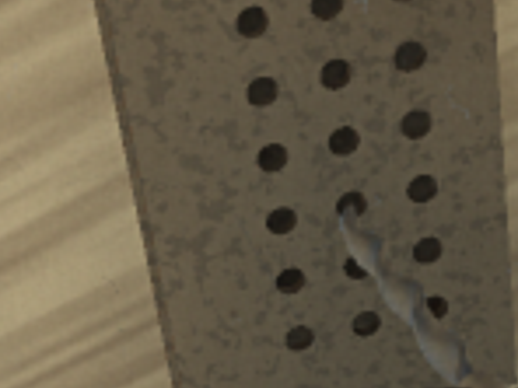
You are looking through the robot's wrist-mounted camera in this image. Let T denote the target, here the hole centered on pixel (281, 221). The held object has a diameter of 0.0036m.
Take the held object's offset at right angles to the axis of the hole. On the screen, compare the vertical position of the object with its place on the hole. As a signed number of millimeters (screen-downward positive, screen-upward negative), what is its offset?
-10.3 mm
